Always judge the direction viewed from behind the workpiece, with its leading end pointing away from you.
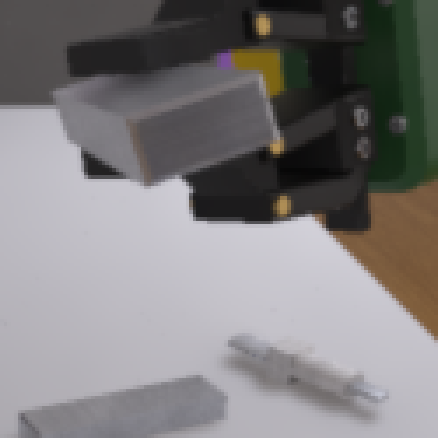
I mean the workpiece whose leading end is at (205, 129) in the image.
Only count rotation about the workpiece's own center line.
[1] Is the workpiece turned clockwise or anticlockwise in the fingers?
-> Clockwise
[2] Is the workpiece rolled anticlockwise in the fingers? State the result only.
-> No
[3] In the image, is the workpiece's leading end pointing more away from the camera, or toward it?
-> Toward
